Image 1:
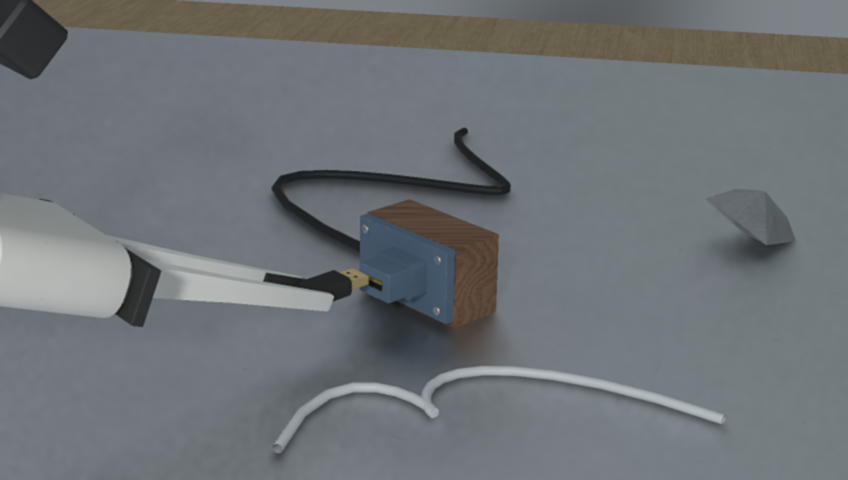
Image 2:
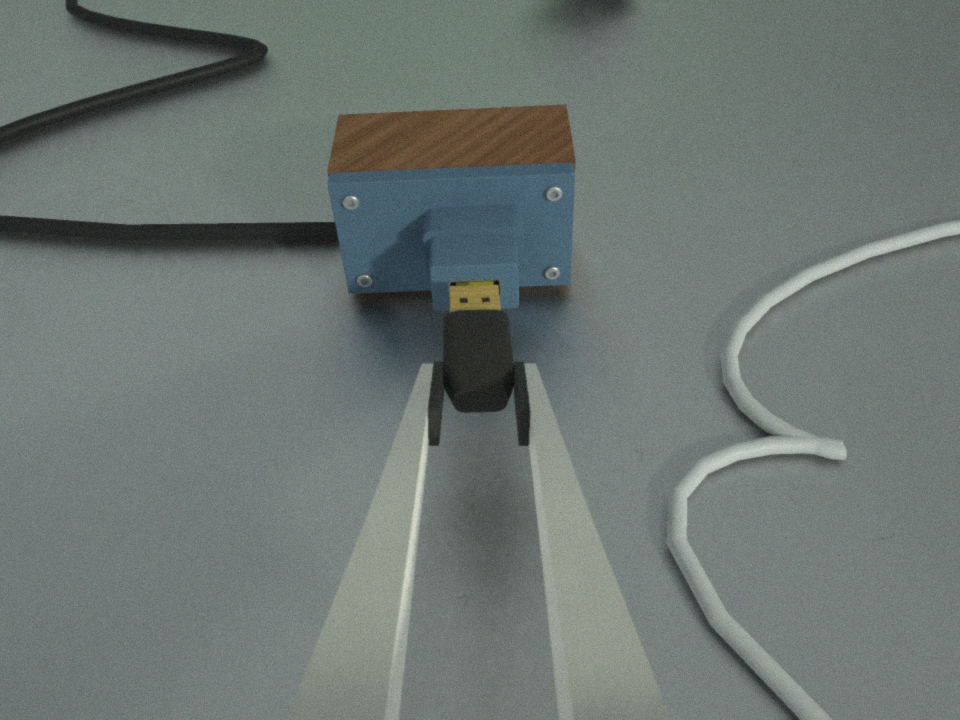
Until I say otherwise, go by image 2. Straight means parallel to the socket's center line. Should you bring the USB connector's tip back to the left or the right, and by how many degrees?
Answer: The right, 2°
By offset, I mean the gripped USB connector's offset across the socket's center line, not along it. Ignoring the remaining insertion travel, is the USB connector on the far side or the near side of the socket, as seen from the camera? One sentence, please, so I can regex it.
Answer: It is on the near side.
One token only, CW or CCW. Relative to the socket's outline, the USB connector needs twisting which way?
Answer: CCW
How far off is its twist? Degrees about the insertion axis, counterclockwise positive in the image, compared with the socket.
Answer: -2
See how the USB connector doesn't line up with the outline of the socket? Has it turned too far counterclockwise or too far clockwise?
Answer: clockwise
